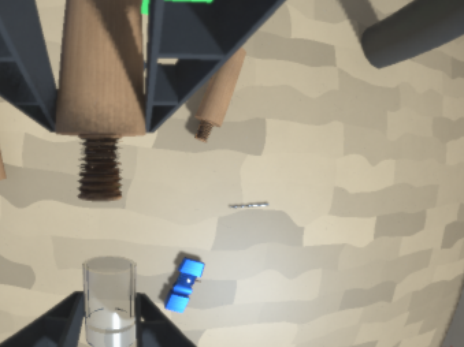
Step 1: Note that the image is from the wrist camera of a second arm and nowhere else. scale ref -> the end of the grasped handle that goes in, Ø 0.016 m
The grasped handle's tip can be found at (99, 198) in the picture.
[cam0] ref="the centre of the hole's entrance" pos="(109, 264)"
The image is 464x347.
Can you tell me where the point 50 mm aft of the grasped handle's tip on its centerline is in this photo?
(101, 56)
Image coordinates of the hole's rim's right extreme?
(131, 264)
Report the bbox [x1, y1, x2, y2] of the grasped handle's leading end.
[78, 195, 120, 201]
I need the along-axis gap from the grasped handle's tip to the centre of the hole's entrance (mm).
25.8 mm
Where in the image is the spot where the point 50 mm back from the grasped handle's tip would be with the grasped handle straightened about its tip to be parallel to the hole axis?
(101, 55)
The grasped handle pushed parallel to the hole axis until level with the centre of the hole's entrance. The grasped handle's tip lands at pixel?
(100, 267)
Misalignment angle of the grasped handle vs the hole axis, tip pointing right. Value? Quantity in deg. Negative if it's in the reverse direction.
0
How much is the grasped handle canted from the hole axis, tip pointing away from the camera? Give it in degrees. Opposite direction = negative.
-1
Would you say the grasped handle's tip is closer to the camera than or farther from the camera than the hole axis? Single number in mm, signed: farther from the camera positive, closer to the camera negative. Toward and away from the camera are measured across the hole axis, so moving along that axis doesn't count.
-3.0
